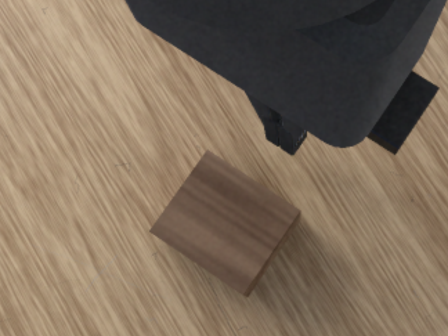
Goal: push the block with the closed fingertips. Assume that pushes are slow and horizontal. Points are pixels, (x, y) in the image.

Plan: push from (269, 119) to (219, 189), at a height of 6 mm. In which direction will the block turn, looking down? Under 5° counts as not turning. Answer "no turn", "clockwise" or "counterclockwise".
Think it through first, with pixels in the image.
In the image, it goes mostly down.
The center of mass is at (228, 225).
The push's line passes left of the center of mass.
Pushing down, left of the center of mass, turns it counterclockwise.
Answer: counterclockwise
